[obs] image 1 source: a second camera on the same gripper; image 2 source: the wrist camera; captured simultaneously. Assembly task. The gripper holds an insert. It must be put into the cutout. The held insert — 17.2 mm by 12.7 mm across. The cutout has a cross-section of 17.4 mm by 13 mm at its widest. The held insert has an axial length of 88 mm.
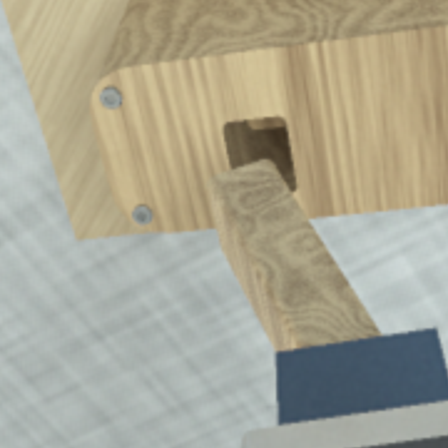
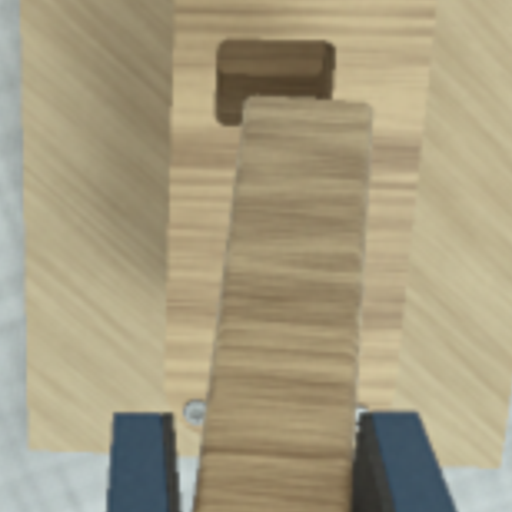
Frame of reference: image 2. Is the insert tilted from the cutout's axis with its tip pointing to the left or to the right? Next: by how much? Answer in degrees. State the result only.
Right, 7°
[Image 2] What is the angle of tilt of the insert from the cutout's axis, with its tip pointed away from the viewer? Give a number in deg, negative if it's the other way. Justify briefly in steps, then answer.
If it were straight, the insert would be seen about 17° from end-on
It's seen about 39° from end-on
Its back end leans 39 - 17 = 22° away from the viewer, so its tip points toward the viewer
Answer: -22
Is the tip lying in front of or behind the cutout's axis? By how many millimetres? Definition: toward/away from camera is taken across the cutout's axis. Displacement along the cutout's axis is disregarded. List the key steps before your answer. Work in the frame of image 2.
Image 2: tip at (306,135), cutout at (274,83)
Image 1: tip at (246,206), cutout at (260,158)
Let g be the gap along the axis, d the offset away from image 2's camera, and s the offset to the right in image 2
s ≈ 3.8 mm
In image 2 it looks 7.1 mm out along the axis: 0.27 g + 0.96 d - 0.03 s = 7.1
In image 1 it looks 8.9 mm out along the axis: 0.5 g - 0.4 d - 0.77 s = 8.9
Solving: g = 24.2 mm, d = 0.7 mm
Answer: Behind, 0.7 mm
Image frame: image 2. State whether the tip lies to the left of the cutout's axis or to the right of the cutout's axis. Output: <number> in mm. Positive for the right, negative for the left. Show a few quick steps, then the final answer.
Tip at (306,135), cutout at (274,83)
Gap along the axis ≈ 24.5 mm
Pushed straight in, it lands at (300,85)
Its miss has a component of 26.0 px to the right
Scale that way ≈ 6.84 px/mm
Offset = 26.0 / 6.84 = 3.8 mm
Answer: 3.8
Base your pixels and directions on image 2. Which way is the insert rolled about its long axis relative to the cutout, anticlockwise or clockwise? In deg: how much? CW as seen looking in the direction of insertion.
0°
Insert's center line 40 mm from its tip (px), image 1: (318,331)
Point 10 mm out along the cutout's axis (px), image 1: (255,184)
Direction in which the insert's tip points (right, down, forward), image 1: [-0.30, -0.66, 0.69]
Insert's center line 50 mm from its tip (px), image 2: (280,411)
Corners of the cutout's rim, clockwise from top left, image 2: (217,38), (337,40), (330,128), (213,125)
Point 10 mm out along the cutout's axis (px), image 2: (275,103)
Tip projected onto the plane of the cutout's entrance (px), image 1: (257,141)
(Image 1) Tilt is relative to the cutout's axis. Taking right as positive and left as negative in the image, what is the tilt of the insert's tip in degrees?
-22°
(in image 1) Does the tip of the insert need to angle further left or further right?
Further right
